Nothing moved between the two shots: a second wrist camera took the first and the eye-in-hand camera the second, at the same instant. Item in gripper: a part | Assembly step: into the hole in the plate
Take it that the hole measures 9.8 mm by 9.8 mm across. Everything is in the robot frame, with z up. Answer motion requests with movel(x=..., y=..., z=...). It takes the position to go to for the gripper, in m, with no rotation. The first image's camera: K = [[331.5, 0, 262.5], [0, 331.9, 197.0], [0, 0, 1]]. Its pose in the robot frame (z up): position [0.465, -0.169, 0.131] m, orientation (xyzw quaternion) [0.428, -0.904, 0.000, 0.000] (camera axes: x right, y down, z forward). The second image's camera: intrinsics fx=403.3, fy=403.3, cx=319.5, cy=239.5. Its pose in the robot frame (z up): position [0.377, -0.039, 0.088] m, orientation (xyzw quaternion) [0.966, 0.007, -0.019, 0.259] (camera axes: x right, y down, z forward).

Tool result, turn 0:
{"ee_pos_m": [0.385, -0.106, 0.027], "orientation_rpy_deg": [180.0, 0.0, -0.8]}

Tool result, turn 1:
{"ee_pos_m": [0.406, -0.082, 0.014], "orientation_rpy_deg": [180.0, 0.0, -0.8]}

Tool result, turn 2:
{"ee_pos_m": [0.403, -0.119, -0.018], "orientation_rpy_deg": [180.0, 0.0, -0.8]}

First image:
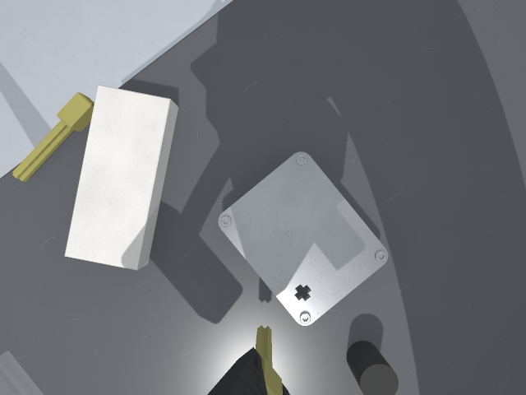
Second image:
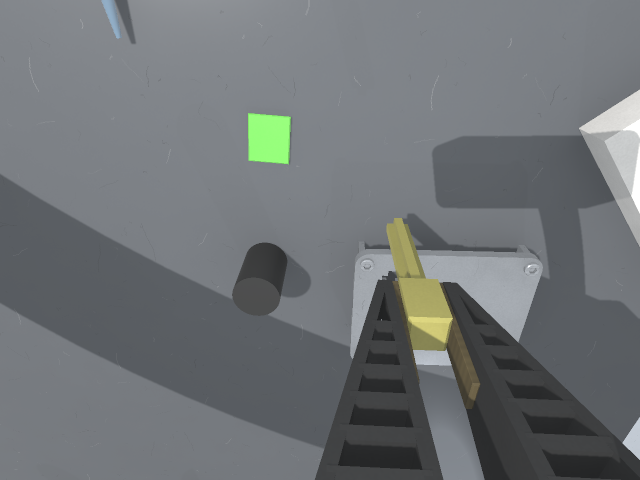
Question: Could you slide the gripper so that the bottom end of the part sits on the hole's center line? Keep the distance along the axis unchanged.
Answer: movel(x=0.405, y=-0.151, z=-0.018)
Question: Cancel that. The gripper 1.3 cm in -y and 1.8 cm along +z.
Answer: movel(x=0.403, y=-0.132, z=0.000)
